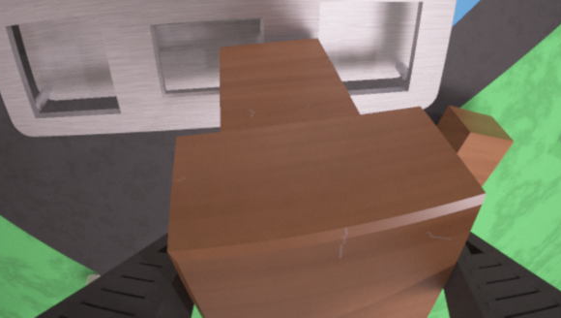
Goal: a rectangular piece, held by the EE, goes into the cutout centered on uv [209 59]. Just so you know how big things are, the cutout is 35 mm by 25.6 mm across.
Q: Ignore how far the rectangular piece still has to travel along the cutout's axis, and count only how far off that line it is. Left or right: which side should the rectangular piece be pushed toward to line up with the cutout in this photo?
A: left
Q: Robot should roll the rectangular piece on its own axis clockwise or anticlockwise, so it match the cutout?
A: clockwise
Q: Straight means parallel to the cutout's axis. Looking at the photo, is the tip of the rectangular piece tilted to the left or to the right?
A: To the left.
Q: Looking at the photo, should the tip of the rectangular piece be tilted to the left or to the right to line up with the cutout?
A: To the right.
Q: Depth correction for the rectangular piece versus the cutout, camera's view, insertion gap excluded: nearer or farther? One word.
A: nearer
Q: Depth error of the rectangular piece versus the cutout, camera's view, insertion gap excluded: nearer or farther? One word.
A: farther
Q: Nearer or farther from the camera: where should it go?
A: nearer
